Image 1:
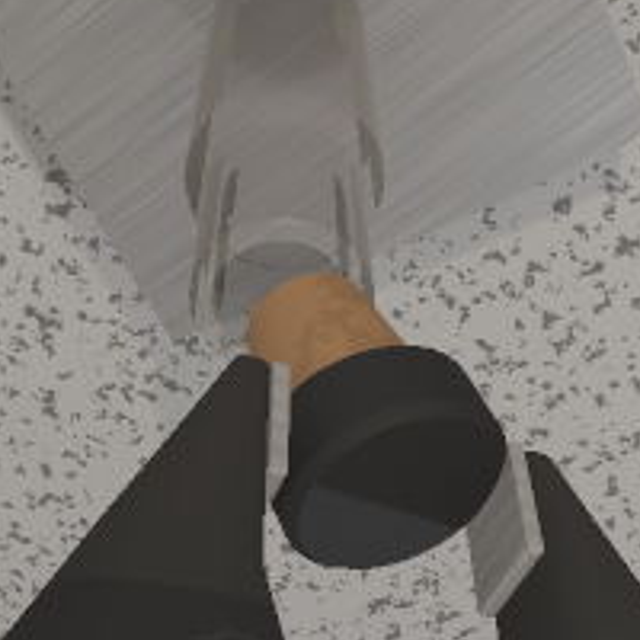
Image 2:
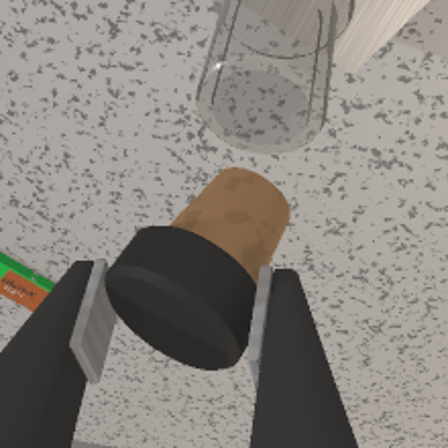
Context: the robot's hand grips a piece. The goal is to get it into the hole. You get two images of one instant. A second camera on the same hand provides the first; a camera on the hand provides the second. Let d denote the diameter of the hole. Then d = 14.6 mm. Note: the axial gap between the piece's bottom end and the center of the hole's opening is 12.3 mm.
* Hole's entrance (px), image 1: (281, 301)
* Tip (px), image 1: (306, 322)
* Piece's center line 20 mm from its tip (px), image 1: (386, 470)
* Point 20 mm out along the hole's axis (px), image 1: (279, 416)
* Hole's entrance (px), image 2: (260, 108)
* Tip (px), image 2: (252, 198)
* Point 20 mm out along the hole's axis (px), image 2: (240, 213)
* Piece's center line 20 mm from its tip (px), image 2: (179, 306)
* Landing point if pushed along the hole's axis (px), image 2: (263, 138)
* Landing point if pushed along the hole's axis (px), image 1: (306, 258)

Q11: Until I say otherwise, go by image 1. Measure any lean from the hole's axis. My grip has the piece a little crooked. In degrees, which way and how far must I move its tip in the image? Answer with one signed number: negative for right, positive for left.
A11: -19°

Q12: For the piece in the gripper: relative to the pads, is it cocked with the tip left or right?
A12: Left

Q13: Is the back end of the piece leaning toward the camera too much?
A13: No

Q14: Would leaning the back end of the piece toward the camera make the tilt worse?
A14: No

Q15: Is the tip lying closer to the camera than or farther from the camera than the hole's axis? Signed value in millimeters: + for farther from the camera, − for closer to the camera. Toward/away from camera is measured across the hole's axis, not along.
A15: -5

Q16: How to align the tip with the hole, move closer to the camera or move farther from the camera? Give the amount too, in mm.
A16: Farther, 5 mm

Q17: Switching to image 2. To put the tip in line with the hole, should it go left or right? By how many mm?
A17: Left, 1 mm

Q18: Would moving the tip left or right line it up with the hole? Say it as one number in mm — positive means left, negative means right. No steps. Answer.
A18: 1

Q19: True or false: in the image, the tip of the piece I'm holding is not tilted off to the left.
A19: True
